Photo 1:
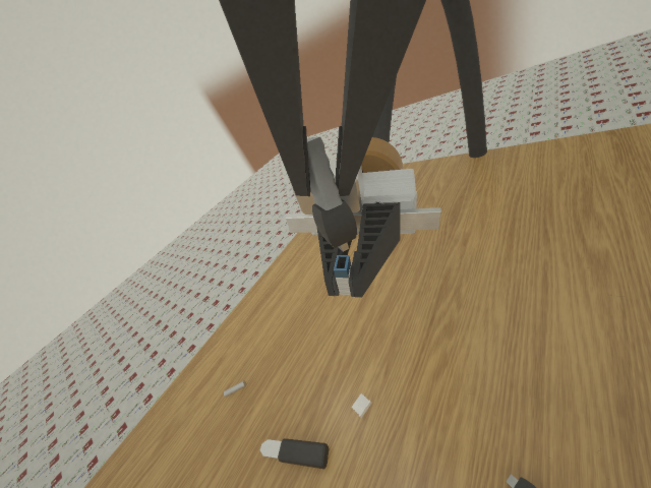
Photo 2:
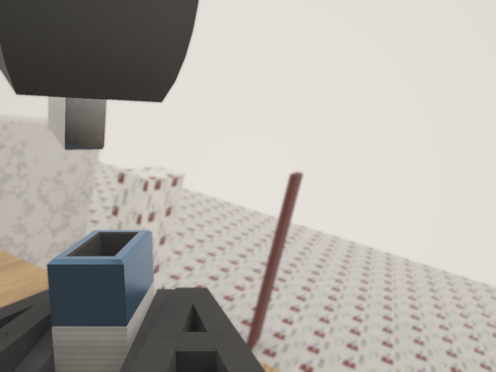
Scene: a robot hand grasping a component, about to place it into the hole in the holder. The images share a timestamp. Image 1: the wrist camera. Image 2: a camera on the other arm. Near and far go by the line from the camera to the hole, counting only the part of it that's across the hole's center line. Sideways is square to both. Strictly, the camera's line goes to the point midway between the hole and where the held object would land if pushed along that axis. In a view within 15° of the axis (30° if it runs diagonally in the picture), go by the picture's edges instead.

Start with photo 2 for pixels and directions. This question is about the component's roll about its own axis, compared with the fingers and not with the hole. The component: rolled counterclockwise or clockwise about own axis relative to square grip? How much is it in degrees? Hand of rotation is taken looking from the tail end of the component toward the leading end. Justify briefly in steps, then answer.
Across its leading end, its midline runs from [56, 138] to [92, 138]
Square in the fingers, that would run from [56, 136] to [92, 139]
So it's rolled about 19° counterclockwise
So: Counterclockwise, 19°
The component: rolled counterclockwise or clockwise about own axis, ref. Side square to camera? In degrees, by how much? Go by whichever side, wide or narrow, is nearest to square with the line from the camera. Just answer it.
Counterclockwise, 13°
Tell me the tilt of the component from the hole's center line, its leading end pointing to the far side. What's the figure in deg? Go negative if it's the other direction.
15
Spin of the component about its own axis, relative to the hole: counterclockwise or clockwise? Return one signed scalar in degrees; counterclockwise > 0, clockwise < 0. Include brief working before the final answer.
Across its leading end, its midline runs from [56, 138] to [92, 138]
Matched to the hole, that would run from [58, 135] to [91, 141]
So it's rolled about 36° counterclockwise
So: 36
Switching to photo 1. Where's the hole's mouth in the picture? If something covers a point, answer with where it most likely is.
[341, 262]
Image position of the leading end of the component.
[343, 247]
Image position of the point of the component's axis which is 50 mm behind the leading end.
[312, 158]
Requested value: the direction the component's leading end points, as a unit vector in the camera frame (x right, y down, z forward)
[0.32, 0.84, 0.44]
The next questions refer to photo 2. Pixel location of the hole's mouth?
[106, 242]
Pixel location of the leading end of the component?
[74, 138]
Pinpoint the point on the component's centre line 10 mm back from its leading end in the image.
[77, 42]
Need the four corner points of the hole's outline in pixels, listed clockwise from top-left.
[68, 255], [100, 232], [136, 232], [113, 255]
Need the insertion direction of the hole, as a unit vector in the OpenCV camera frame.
[0.00, 0.99, 0.15]
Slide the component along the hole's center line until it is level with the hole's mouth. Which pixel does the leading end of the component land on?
[81, 242]
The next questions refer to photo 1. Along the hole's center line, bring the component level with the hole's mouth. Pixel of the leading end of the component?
[346, 262]
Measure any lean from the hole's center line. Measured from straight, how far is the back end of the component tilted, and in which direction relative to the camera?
14°, away from the camera
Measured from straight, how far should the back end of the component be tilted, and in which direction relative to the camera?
14°, toward the camera
